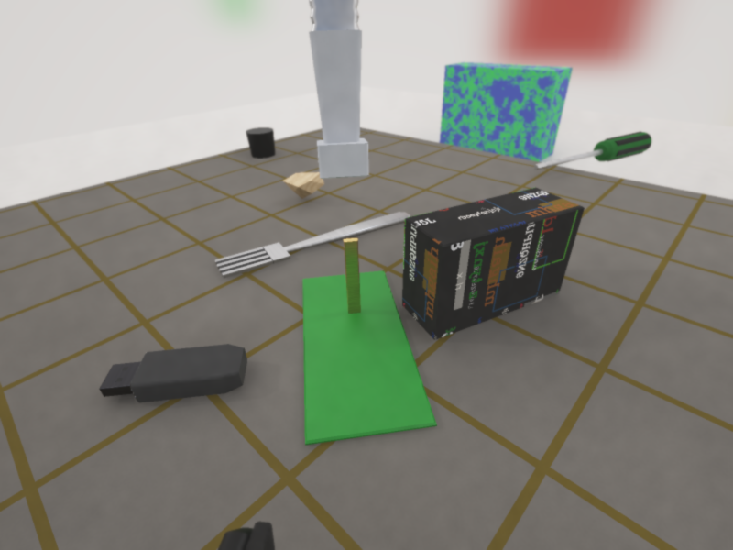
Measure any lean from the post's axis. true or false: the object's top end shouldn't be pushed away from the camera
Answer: true
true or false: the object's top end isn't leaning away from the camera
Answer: false
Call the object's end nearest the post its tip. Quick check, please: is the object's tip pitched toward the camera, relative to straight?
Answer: Yes
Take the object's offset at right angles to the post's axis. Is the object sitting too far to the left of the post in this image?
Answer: Yes
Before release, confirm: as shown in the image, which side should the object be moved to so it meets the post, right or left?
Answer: Right
